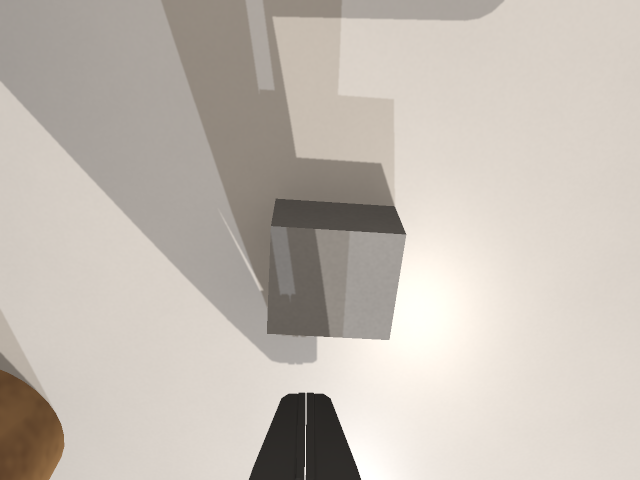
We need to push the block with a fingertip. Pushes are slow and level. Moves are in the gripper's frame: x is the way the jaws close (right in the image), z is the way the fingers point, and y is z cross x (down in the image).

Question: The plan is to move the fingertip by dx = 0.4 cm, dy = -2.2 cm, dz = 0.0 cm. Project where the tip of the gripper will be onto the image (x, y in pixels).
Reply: [328, 311]

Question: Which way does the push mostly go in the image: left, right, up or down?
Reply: up

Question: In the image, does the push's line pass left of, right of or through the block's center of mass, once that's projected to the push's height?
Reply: Through it

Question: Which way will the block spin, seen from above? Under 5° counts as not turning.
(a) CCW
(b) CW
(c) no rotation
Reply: c

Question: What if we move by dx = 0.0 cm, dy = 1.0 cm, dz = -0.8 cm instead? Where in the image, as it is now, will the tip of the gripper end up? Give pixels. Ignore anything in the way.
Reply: [305, 469]

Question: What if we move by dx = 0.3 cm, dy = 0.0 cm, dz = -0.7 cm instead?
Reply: [319, 426]
